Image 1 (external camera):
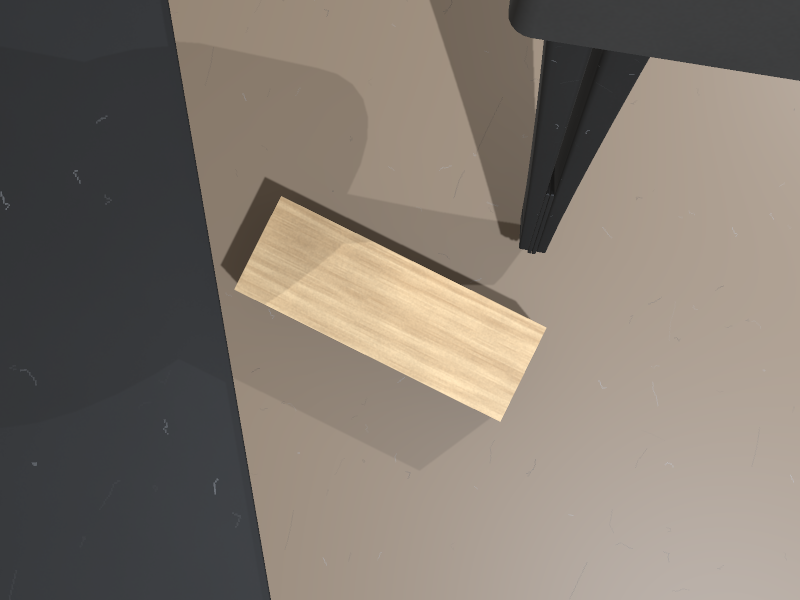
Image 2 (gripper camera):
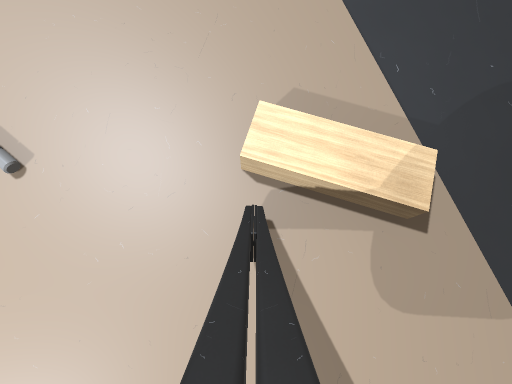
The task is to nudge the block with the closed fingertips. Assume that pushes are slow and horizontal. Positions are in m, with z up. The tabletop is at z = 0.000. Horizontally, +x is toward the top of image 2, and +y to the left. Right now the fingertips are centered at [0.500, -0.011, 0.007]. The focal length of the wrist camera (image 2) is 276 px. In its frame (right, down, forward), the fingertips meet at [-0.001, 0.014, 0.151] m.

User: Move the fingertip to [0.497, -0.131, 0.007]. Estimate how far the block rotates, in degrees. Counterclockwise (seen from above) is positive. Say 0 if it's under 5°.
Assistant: 0
